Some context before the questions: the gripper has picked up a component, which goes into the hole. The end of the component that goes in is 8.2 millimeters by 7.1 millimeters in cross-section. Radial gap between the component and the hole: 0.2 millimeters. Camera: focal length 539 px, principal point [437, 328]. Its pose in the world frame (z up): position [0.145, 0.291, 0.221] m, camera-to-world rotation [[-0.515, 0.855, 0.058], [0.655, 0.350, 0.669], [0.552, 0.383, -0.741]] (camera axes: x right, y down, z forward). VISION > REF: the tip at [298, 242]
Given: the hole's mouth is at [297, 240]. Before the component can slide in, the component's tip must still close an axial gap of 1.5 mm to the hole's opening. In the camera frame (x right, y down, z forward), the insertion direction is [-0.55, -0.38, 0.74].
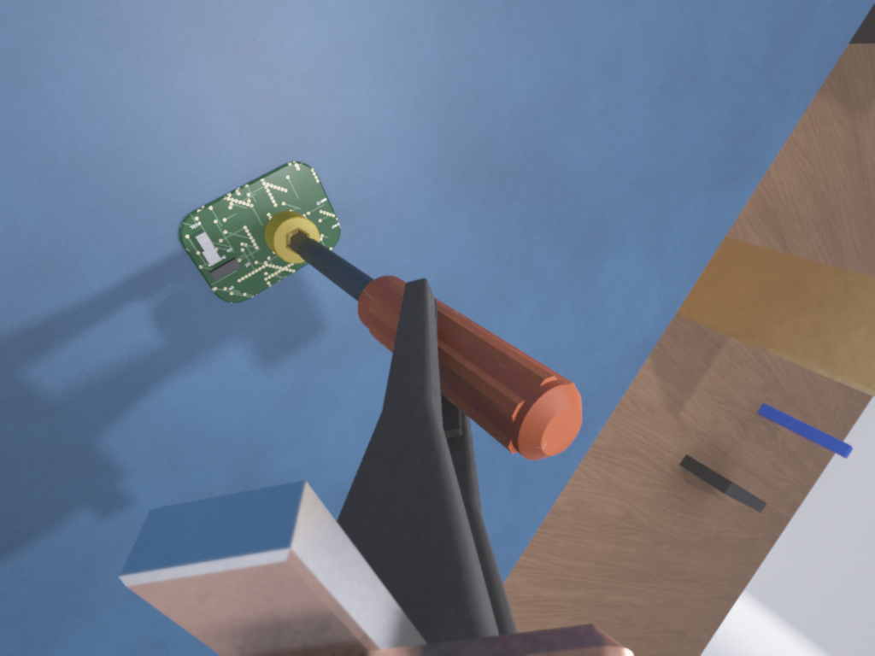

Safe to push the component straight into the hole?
Yes. It's lined up and straight, so guide it straight in.
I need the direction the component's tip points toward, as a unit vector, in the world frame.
[0.00, -0.01, -1.00]
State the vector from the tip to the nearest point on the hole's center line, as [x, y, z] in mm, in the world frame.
[-0.1, 0.1, 0.0]
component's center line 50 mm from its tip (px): [360, 286]
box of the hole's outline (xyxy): [287, 230, 307, 251]
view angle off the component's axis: 26°
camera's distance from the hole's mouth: 21.0 cm
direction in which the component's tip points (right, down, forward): [-0.56, -0.38, 0.73]
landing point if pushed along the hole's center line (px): [297, 241]
